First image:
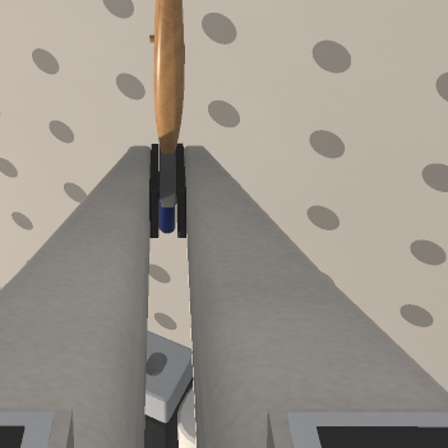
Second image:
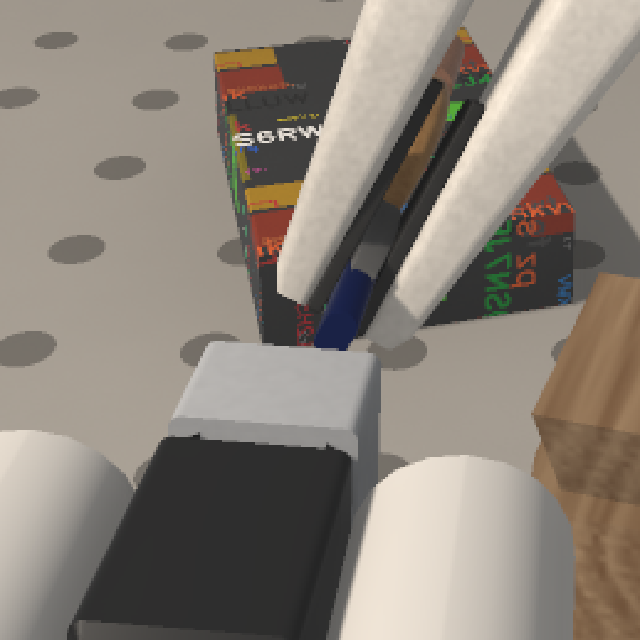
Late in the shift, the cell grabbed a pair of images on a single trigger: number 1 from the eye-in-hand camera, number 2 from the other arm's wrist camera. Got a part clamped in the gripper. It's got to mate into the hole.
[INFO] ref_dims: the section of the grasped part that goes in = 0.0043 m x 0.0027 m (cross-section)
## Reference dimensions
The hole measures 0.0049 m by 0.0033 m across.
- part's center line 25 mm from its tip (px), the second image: x=387, y=193
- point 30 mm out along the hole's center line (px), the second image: x=380, y=191
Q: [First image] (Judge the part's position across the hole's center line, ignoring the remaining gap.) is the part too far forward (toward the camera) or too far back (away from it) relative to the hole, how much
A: too far back, 10.0 mm
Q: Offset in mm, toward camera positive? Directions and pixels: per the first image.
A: -10.0 mm
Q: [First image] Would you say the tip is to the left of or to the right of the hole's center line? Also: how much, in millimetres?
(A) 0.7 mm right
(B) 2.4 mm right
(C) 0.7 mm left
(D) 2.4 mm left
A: B
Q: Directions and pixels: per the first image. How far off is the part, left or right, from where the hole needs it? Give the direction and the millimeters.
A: 2.4 mm right
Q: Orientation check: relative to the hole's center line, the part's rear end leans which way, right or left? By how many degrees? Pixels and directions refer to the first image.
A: right, 1 degree
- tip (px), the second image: x=335, y=335
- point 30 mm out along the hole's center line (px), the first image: x=152, y=256
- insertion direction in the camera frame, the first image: [0.03, 0.73, 0.68]
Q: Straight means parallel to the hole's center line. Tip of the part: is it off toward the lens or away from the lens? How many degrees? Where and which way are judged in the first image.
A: Toward the lens, 2°
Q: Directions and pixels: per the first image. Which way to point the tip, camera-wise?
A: Away from the camera.
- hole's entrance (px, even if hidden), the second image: x=293, y=431
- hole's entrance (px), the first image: x=155, y=363
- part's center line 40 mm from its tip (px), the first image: x=169, y=23
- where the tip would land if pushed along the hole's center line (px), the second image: x=251, y=573
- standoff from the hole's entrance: 25.9 mm
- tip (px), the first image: x=167, y=224
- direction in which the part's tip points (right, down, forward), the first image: [0.02, 0.75, 0.66]
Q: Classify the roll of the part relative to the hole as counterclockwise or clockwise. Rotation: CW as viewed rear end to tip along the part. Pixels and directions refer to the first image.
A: counterclockwise
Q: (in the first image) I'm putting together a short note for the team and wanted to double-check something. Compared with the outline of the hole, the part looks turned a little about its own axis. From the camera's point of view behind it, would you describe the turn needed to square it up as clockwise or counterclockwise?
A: Clockwise
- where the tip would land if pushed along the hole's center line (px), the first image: x=168, y=316
